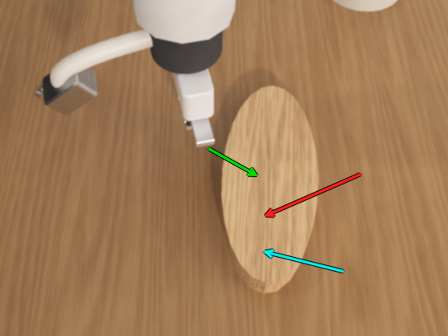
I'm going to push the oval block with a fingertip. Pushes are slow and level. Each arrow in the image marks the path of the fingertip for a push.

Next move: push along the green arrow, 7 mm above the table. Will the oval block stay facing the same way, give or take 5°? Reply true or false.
true
